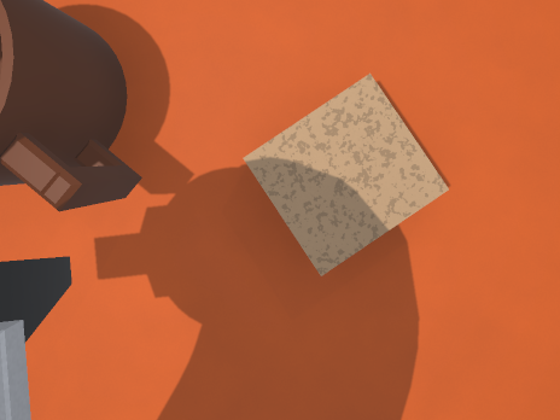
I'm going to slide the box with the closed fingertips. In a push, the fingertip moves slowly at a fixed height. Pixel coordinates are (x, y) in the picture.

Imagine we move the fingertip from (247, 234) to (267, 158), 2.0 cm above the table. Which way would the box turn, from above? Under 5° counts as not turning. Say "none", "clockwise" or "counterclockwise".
clockwise
